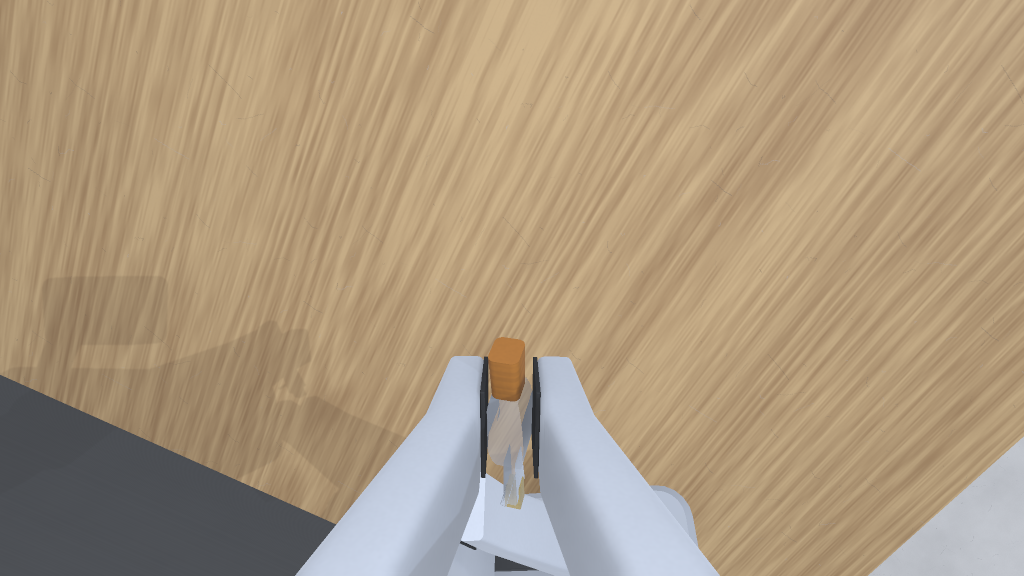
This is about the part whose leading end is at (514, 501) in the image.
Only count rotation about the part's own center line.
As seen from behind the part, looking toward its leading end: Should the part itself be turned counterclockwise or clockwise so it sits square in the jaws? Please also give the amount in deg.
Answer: 14.7 degrees counterclockwise
